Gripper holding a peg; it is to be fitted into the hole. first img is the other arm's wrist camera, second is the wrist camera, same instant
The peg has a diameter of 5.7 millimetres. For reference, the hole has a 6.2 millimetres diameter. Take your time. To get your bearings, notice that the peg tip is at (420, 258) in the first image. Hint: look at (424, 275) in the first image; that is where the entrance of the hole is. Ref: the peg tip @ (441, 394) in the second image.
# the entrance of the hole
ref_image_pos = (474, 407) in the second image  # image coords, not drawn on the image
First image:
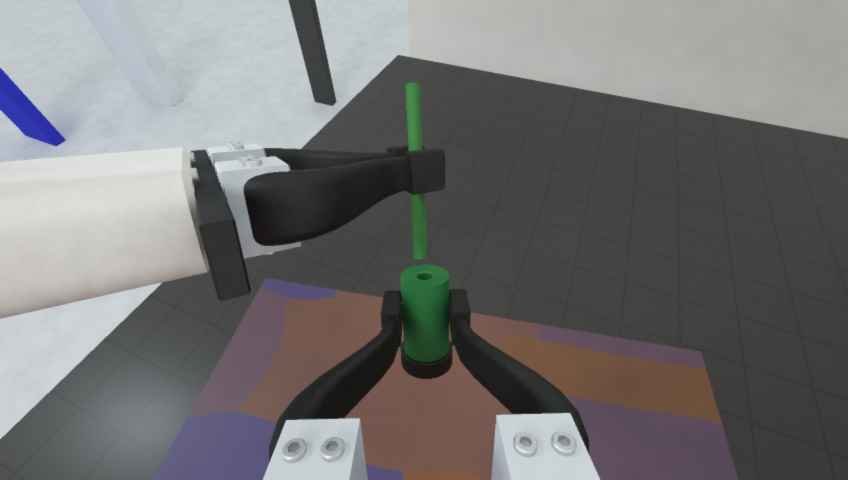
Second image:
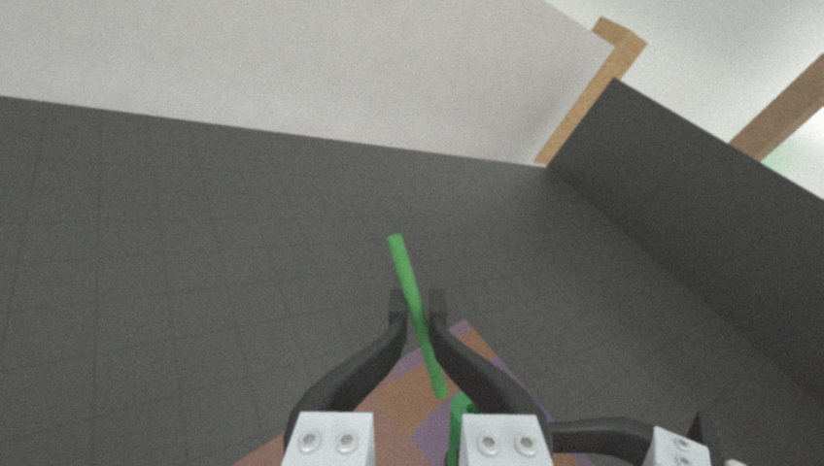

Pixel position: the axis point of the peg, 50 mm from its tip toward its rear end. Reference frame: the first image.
(414, 136)
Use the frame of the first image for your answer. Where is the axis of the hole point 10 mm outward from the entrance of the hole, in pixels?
(424, 251)
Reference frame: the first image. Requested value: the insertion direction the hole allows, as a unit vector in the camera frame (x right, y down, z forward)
[0.02, 0.93, 0.38]
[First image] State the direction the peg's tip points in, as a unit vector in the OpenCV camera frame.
[0.04, 1.00, 0.08]
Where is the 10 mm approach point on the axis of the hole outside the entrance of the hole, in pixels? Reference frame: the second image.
(475, 388)
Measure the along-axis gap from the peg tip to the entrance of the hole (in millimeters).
1.0 mm
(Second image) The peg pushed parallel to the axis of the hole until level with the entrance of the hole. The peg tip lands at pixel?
(441, 396)
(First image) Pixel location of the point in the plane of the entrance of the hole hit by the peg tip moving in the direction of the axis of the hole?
(420, 260)
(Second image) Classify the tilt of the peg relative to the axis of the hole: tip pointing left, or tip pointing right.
Right
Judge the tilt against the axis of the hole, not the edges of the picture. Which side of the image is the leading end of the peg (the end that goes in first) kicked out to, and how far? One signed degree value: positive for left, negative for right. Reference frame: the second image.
-17°
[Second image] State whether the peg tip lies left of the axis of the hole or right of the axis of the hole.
Left
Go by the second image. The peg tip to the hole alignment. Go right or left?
Right
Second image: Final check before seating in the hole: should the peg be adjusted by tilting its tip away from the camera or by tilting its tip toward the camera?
It should be adjusted by tilting its tip 6° away from the camera.
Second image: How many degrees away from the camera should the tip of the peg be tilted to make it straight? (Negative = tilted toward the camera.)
6°
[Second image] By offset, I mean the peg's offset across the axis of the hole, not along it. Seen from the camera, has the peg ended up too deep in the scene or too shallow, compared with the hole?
Too deep
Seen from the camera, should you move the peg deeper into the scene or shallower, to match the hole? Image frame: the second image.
Shallower
